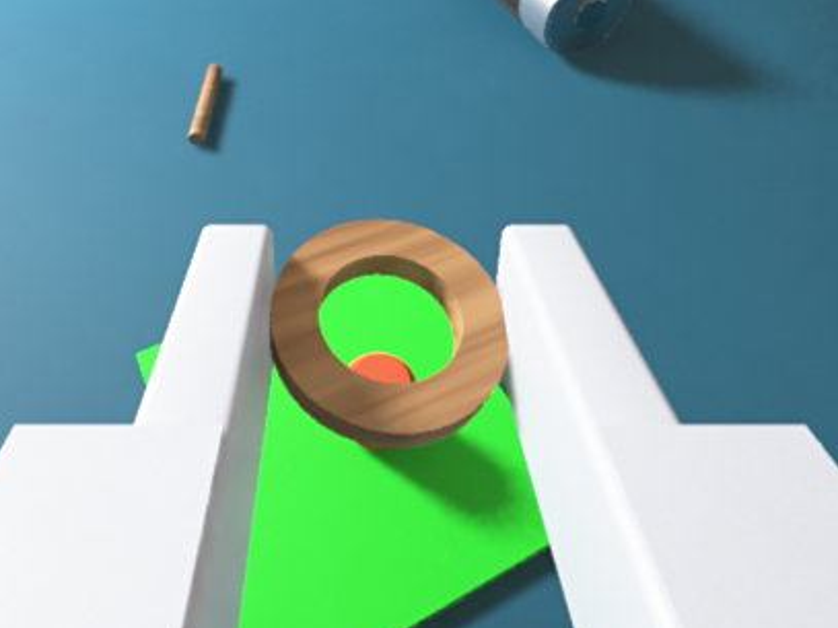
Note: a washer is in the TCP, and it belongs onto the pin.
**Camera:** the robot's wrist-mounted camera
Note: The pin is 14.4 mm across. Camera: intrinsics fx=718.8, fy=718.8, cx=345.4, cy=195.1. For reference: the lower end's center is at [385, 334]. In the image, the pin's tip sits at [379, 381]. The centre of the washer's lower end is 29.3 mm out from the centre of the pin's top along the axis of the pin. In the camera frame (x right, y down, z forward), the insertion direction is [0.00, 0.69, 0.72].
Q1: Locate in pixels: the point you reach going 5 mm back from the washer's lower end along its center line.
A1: [390, 317]
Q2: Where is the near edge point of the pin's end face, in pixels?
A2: [377, 409]
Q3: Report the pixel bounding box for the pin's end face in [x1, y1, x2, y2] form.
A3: [349, 355, 409, 409]
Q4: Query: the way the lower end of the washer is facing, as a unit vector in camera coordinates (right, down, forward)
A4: [-0.12, 0.64, 0.76]
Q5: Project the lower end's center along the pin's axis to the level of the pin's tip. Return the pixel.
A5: [378, 421]
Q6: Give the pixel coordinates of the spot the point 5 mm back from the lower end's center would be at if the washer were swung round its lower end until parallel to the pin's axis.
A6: [386, 315]
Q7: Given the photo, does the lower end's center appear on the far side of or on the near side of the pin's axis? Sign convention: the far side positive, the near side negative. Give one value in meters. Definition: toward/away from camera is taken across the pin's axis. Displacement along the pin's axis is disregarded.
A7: -0.008
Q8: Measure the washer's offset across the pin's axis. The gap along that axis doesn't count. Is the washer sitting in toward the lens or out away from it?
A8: in
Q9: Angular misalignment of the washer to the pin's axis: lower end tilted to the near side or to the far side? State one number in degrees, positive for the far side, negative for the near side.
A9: 3
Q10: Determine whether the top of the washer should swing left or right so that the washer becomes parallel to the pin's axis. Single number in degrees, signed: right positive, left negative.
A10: -7
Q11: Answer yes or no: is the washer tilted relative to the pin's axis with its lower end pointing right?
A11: No
